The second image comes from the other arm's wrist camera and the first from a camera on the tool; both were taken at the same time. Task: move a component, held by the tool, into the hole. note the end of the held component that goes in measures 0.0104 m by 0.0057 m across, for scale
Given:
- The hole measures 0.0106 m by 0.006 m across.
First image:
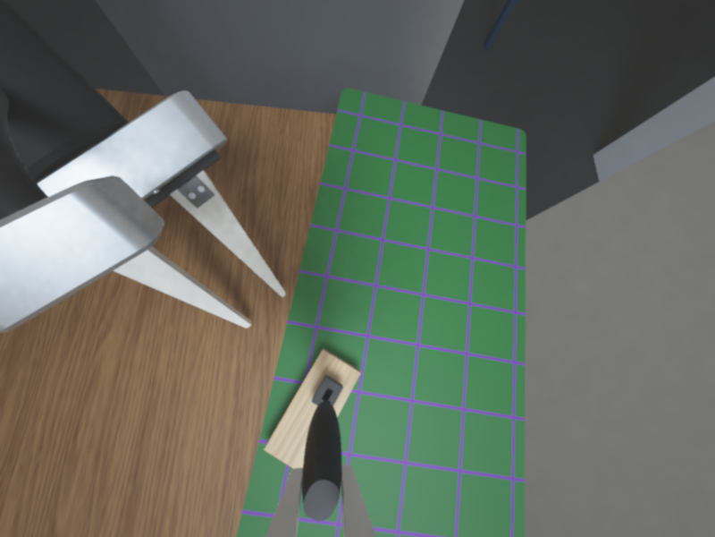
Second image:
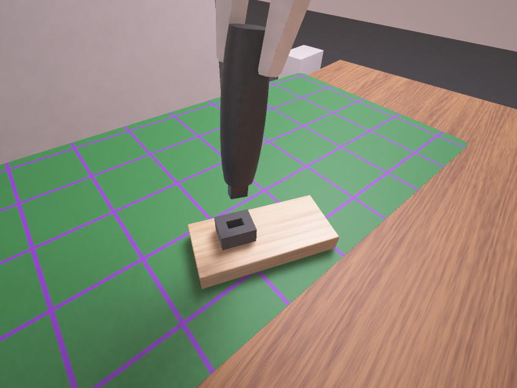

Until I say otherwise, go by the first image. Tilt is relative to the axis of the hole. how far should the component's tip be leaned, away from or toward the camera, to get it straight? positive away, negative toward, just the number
+7°
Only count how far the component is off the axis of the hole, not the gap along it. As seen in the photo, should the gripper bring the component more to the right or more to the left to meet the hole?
It should bring it more to the right.
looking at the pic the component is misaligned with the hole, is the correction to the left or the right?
to the right
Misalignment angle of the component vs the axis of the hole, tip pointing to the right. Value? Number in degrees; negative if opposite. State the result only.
-1
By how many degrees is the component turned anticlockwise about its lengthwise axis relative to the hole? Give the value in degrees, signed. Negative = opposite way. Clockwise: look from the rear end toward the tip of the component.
+2
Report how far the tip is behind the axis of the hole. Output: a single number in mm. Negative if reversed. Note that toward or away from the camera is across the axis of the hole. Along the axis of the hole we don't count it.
+1
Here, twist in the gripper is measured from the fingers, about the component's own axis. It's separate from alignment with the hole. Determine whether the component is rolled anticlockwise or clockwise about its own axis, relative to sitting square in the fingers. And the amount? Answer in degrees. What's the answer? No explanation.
28 degrees clockwise
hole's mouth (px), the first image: (327, 394)
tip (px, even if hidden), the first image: (324, 406)
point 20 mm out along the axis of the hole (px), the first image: (327, 402)
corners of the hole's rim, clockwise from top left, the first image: (327, 387), (333, 391), (327, 402), (321, 398)
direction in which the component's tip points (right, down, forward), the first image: [-0.11, 0.09, 0.99]
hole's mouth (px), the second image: (235, 223)
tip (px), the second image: (237, 195)
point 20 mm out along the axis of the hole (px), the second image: (234, 202)
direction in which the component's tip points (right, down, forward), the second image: [-0.10, 0.79, 0.61]
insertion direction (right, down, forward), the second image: [-0.03, 0.72, 0.69]
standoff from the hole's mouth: 27 mm
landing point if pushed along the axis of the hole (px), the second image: (238, 224)
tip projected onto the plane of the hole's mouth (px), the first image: (325, 396)
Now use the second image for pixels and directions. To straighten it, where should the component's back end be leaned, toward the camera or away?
It should be leaned toward the camera.
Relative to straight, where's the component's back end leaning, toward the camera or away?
It's leaning away from the camera.
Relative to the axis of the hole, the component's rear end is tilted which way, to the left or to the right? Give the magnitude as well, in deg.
4 degrees right
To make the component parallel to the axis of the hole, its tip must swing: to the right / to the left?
right
